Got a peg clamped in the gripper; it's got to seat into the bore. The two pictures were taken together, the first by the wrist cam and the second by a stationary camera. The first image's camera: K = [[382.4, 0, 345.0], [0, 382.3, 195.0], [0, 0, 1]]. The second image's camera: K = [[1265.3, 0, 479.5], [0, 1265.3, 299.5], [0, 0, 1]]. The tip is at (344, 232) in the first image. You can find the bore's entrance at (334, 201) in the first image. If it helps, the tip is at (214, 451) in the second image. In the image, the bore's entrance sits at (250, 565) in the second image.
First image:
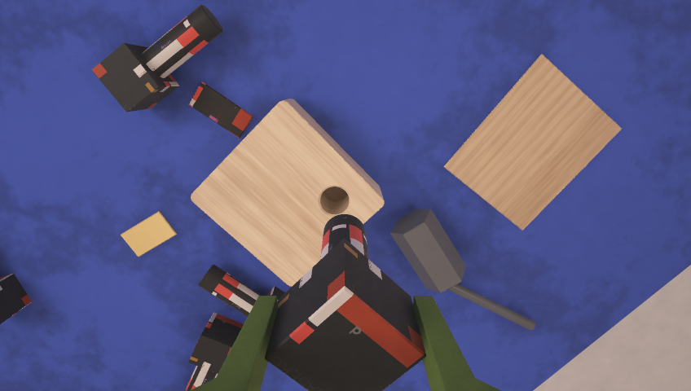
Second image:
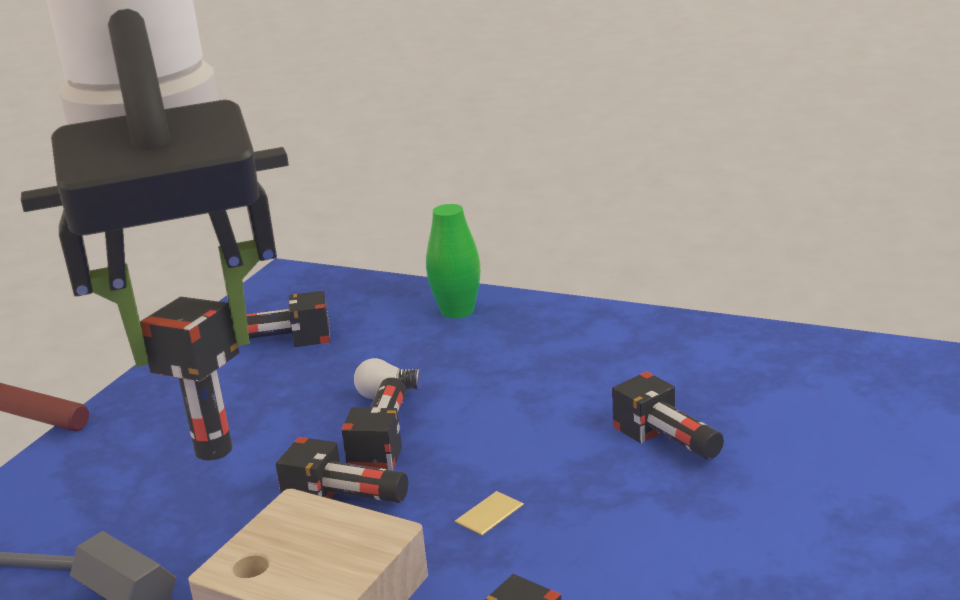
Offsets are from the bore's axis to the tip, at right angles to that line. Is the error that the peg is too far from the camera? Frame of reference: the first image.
No

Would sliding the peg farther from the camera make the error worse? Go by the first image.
No

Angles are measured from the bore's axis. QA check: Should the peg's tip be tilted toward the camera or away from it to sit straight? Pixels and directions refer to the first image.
The tip should be tilted 3° away from the camera.

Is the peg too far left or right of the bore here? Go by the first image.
right

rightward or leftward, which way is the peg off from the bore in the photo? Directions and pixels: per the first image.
rightward

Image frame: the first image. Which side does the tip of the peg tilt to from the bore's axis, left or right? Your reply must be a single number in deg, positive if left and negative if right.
1

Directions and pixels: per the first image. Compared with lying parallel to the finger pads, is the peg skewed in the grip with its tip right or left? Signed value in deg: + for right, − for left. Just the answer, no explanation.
0
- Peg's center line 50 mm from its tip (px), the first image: (345, 303)
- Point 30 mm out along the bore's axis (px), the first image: (333, 217)
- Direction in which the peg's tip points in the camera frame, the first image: [-0.01, -0.33, 0.94]
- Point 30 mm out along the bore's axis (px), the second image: (240, 516)
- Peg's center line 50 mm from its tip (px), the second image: (193, 356)
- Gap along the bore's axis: 0.0753 m
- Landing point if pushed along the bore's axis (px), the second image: (240, 579)
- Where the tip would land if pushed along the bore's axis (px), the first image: (344, 185)
